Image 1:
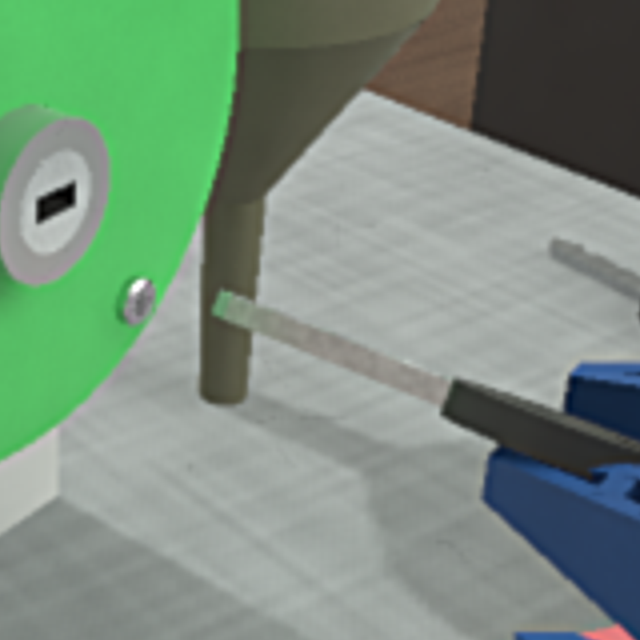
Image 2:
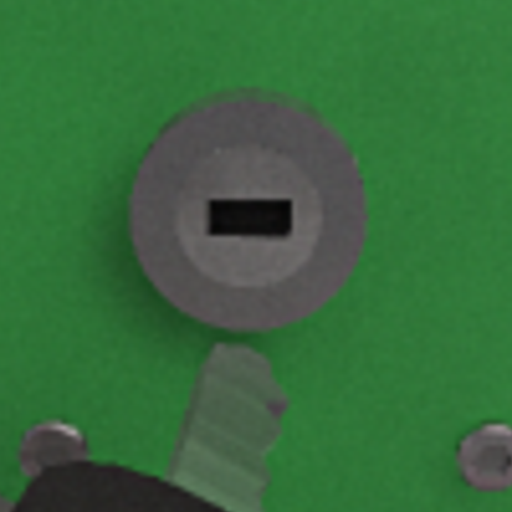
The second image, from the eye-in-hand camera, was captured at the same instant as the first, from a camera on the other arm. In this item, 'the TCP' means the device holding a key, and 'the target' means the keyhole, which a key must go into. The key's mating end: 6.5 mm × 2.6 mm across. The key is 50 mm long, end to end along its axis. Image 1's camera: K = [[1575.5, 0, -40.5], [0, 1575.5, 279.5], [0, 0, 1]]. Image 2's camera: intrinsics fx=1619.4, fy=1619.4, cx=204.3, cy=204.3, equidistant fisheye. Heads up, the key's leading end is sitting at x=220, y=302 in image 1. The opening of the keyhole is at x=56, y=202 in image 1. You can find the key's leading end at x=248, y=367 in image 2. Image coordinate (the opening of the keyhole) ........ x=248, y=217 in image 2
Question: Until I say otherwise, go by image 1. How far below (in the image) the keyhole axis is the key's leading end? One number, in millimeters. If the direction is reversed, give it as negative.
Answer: 4
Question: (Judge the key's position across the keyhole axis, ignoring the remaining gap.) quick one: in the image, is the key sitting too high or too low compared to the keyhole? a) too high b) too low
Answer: b
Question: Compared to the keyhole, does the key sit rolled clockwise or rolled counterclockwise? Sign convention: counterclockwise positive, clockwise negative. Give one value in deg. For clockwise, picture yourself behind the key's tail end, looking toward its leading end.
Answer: -30
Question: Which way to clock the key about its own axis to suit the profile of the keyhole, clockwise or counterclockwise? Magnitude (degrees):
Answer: 30 deg counterclockwise
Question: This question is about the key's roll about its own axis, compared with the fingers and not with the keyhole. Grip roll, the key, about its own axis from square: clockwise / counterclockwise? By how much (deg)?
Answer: 30 deg clockwise
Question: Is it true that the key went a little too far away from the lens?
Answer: Yes
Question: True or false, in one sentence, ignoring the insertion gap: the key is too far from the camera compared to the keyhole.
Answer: True, it is too far from the camera.
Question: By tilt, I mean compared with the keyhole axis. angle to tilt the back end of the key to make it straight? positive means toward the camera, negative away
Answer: -3°
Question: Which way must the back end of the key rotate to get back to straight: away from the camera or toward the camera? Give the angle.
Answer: Away from the camera, 3°
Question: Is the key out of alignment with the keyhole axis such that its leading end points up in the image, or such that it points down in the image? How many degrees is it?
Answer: 1 deg up
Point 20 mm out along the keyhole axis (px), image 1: x=196, y=251
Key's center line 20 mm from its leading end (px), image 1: x=378, y=365
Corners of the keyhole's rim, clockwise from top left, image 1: x=35, y=199, x=75, y=179, x=75, y=205, x=35, y=225
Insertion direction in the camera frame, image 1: [-0.73, -0.30, 0.62]
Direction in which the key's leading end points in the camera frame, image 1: [-0.69, -0.31, 0.66]
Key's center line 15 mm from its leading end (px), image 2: x=231, y=443
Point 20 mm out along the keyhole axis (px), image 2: x=244, y=285
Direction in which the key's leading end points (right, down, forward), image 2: [0.10, -0.23, 0.97]
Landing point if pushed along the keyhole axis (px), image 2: x=252, y=276
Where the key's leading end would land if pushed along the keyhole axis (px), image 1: x=57, y=241
